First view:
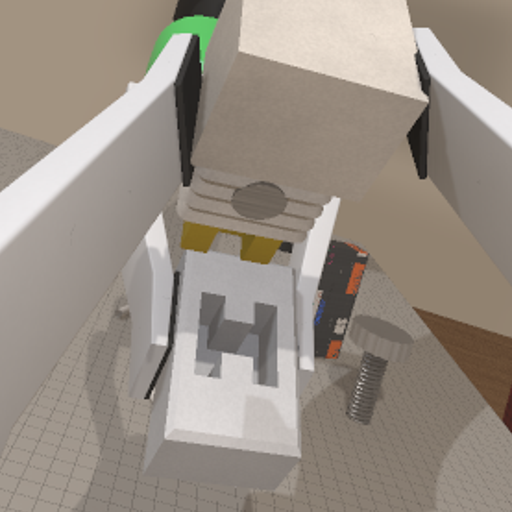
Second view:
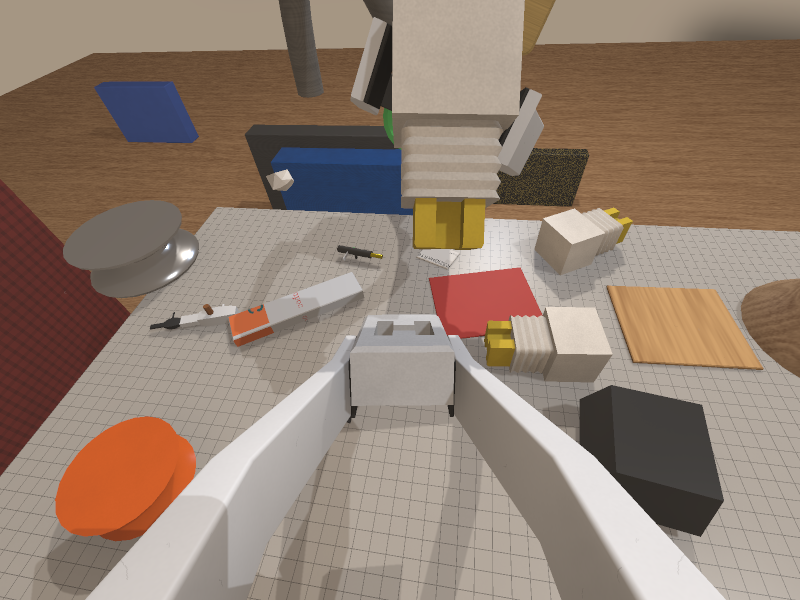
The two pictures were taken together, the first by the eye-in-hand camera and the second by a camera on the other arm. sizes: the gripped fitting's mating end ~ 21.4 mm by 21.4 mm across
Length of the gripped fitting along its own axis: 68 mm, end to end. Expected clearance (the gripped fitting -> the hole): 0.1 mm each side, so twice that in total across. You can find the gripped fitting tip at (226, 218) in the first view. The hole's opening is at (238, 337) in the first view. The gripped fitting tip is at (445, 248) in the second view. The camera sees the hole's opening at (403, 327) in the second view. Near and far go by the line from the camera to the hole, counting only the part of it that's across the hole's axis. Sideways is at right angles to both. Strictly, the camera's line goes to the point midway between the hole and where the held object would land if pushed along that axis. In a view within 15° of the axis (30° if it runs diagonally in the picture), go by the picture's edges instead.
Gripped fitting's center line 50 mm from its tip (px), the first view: (299, 81)
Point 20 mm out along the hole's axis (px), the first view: (265, 293)
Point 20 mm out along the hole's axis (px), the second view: (403, 275)
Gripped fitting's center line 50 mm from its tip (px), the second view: (449, 91)
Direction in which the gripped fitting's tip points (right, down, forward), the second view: [-0.01, 0.99, 0.13]
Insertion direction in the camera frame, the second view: [0.01, 0.98, 0.20]
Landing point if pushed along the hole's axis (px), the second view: (443, 335)
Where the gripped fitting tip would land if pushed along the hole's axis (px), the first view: (190, 289)
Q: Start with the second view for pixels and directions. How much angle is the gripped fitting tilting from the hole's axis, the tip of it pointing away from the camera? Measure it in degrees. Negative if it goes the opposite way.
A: -4
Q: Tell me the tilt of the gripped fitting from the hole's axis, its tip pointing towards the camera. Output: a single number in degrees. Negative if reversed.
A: 4
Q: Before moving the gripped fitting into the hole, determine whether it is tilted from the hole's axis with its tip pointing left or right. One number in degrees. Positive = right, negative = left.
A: -1
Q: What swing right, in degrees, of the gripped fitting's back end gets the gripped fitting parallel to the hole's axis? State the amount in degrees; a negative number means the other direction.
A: -1
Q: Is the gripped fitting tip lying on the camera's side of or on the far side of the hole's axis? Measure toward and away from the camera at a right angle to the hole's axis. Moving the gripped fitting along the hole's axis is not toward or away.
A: Camera's side
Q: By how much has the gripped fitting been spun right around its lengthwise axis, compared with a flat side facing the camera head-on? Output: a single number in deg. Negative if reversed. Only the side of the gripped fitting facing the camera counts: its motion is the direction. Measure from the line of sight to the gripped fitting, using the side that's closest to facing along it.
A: 7
